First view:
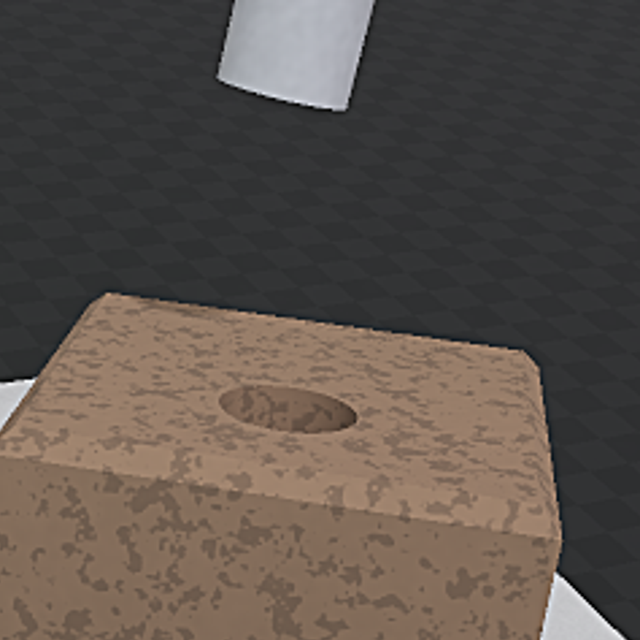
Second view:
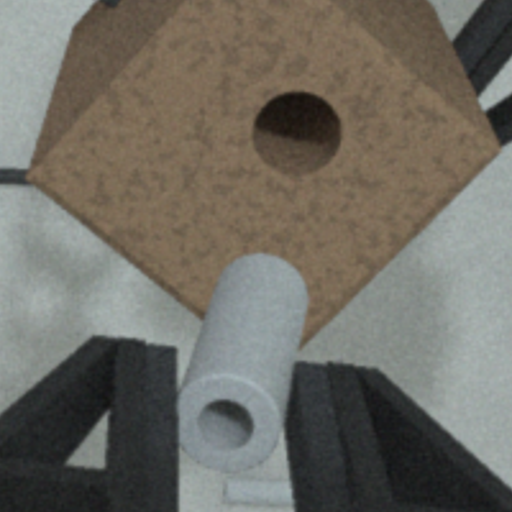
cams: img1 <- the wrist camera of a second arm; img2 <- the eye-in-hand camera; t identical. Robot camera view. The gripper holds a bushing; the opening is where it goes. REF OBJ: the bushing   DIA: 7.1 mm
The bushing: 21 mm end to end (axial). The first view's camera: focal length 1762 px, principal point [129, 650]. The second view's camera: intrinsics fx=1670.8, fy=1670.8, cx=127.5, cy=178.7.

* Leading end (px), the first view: [281, 92]
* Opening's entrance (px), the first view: [288, 408]
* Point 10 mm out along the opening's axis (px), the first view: [314, 220]
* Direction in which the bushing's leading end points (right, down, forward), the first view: [-0.22, 0.89, 0.39]
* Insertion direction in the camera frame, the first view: [-0.09, 0.89, 0.45]
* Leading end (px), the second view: [261, 297]
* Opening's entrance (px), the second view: [296, 133]
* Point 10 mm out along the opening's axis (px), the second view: [302, 175]
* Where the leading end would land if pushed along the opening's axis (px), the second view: [257, 225]
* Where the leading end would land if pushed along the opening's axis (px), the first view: [247, 356]
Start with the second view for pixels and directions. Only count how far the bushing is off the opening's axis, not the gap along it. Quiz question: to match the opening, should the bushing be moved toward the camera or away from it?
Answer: Toward it
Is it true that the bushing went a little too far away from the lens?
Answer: Yes
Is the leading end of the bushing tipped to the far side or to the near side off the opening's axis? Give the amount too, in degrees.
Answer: Far side, 2°
